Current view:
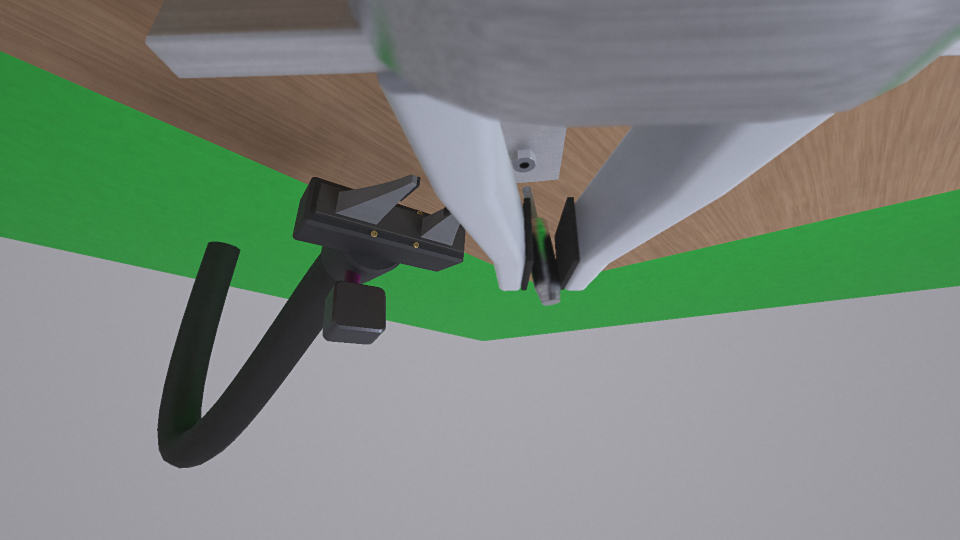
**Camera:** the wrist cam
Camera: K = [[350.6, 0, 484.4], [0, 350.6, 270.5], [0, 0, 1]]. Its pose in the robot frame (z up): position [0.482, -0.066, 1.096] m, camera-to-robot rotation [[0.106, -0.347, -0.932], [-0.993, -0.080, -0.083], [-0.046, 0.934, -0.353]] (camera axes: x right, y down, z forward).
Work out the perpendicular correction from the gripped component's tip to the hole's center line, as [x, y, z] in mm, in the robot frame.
[-0.1, 0.0, 0.0]
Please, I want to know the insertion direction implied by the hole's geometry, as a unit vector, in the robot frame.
[-0.02, 0.08, -1.00]
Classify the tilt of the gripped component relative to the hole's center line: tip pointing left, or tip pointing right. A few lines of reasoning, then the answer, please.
Tip at [526, 187]
50 mm back along its center line: [550, 298]
If it were straight, that would be at [536, 300]
The difference has a component of 13.6 px right
At about 2.7 px/mm, that's 13.6 / 2.7 = 5.0 mm
Its back end leans asin(5.0 / 50) = 6° that way, so its tip points left
Answer: Left
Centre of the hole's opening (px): [524, 165]
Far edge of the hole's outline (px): [524, 168]
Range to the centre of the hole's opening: 16.2 cm
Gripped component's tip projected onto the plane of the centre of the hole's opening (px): [524, 165]
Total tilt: 6°
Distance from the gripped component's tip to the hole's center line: 0.1 mm
